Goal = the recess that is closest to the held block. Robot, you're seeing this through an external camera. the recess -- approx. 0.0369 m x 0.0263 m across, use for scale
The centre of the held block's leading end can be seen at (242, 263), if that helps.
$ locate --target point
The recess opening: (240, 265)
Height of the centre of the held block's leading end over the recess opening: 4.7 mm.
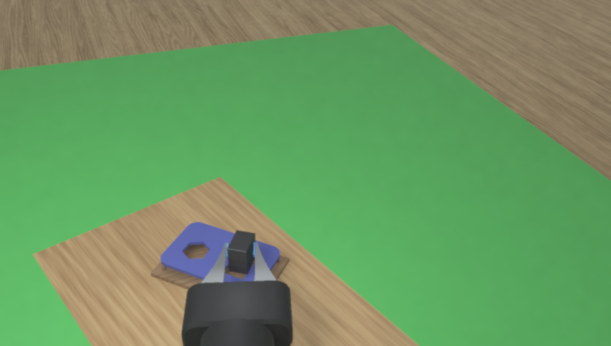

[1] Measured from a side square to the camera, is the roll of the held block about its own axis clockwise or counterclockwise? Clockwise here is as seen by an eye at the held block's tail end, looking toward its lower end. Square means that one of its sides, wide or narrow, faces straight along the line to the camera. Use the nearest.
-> Clockwise
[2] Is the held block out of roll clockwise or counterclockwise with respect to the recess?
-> Counterclockwise
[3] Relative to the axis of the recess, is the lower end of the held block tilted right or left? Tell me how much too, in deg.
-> Right, 2°
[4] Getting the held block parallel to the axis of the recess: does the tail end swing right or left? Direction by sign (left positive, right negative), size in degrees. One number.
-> -2
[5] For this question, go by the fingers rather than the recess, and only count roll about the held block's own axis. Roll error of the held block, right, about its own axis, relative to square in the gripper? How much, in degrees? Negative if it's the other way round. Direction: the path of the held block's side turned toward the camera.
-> -17
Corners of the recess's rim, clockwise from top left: (237, 251), (257, 258), (242, 279), (222, 272)
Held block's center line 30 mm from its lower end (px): (241, 243)
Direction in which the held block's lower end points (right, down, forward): [-0.02, 0.82, 0.57]
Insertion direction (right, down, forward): [-0.05, 0.81, 0.58]
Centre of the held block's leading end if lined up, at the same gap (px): (240, 262)
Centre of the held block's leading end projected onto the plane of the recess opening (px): (242, 266)
